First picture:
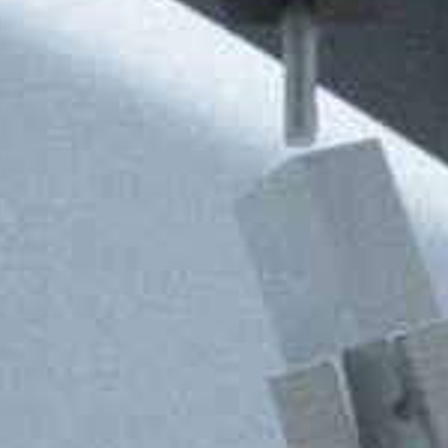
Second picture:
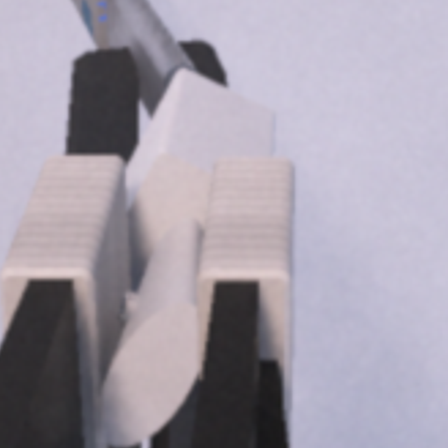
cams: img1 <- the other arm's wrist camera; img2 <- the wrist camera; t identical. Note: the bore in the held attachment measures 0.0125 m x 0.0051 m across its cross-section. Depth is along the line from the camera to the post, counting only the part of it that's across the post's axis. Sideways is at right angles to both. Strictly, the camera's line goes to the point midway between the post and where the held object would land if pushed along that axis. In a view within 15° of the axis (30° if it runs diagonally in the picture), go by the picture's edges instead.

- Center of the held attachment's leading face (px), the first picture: (302, 170)
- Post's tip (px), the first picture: (300, 138)
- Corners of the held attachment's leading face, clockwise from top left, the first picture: (229, 204), (294, 153), (382, 134), (310, 184)
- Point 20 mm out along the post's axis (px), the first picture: (302, 296)
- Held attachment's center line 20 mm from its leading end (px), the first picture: (355, 326)
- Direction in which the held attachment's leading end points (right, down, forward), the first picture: [-0.31, -0.94, 0.12]
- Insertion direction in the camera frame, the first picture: [-0.01, -0.99, 0.11]
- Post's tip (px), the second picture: (182, 111)
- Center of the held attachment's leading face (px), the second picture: (191, 159)
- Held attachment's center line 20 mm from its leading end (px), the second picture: (176, 244)
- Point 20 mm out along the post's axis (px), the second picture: (227, 183)
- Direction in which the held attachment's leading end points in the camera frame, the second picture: [-0.02, -0.40, 0.92]
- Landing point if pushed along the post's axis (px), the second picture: (181, 142)
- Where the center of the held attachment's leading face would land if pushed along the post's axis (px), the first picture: (302, 131)
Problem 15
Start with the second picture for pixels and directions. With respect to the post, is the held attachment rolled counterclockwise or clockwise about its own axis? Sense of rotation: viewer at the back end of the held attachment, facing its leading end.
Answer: Clockwise
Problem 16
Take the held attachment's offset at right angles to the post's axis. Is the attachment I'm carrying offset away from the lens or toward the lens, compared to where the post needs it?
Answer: It's offset away from the lens.
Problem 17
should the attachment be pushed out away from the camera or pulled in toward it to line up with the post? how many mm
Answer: pulled in toward the camera, 3.4 mm
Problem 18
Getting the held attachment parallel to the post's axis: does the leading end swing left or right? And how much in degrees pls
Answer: 16° left
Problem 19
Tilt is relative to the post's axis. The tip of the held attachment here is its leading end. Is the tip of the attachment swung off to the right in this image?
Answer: Yes.
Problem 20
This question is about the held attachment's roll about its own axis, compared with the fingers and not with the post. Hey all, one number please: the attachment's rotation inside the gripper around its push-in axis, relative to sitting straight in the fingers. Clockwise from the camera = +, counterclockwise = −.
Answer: 27°
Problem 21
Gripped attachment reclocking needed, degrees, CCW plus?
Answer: +27°
